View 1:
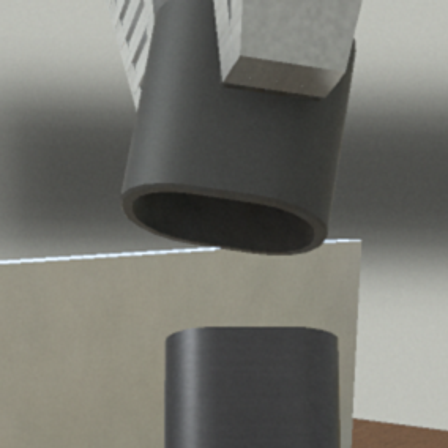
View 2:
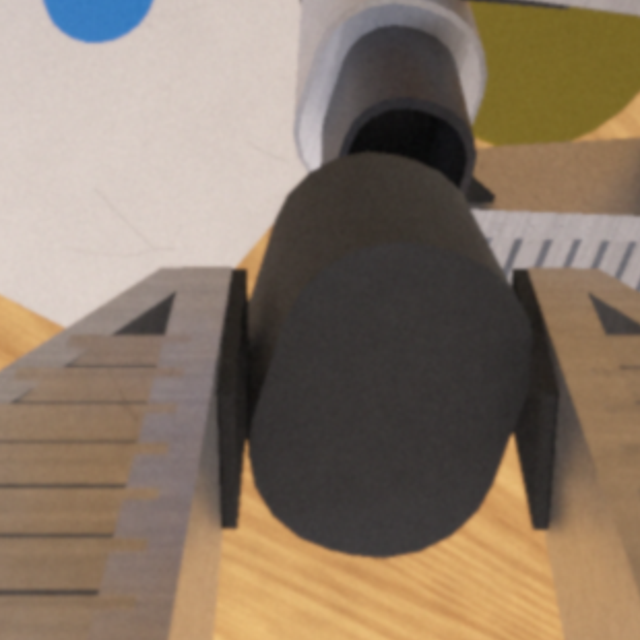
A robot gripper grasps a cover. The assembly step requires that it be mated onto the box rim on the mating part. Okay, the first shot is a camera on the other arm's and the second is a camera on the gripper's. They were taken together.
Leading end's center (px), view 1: (222, 223)
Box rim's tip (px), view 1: (251, 342)
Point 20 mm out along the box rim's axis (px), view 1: (250, 145)
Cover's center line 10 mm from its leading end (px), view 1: (239, 130)
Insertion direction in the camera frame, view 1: [0.00, 0.98, -0.19]
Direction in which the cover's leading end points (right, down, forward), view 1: [-0.17, 0.97, -0.17]
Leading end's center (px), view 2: (362, 286)
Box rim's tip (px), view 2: (397, 188)
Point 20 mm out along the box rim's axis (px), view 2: (410, 314)
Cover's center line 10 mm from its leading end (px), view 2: (375, 339)
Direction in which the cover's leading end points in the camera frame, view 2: [-0.07, -0.24, 0.97]
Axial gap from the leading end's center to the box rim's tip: 12.9 mm
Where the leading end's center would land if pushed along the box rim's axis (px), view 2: (358, 207)
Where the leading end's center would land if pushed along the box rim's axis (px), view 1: (223, 350)
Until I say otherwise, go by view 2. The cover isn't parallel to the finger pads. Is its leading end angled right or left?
Left
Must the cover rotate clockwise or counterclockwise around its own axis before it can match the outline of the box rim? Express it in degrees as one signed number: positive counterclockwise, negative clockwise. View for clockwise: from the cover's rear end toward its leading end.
1
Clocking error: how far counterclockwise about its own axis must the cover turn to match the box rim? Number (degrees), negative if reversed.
1
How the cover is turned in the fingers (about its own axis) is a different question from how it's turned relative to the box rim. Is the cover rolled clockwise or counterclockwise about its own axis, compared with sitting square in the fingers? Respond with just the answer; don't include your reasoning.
Clockwise
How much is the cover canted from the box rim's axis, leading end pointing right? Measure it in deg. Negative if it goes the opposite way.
-4
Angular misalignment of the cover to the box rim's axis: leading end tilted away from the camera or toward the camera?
Away
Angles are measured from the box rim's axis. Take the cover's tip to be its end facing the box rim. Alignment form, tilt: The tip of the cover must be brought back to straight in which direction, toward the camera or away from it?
The tip must be brought back 8° toward the camera.
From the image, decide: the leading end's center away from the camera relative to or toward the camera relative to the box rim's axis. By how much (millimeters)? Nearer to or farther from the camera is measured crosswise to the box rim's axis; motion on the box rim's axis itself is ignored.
1.6 mm away
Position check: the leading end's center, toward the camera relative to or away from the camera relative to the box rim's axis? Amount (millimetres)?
1.6 mm away
